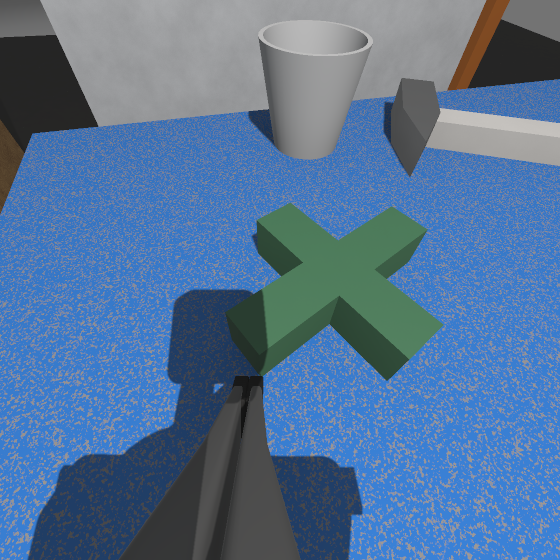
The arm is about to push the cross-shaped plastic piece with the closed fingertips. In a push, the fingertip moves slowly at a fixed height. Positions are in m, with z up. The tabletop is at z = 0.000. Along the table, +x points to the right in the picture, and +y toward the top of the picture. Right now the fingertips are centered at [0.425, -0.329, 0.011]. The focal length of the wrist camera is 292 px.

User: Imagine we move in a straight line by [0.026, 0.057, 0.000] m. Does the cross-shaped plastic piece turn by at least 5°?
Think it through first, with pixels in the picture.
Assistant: The push goes from [249, 393] to [302, 288].
In the picture, it goes mostly up.
The center of mass is at [333, 282].
The push's line passes left of the center of mass.
Pushing up, left of the center of mass, turns it clockwise.
Answer: Yes

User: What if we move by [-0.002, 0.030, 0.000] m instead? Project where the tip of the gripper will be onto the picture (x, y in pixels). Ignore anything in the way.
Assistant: [248, 330]

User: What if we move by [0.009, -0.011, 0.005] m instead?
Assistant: [268, 418]

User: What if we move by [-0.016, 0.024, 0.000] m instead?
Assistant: [219, 341]

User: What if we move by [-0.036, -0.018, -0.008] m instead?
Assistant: [163, 442]
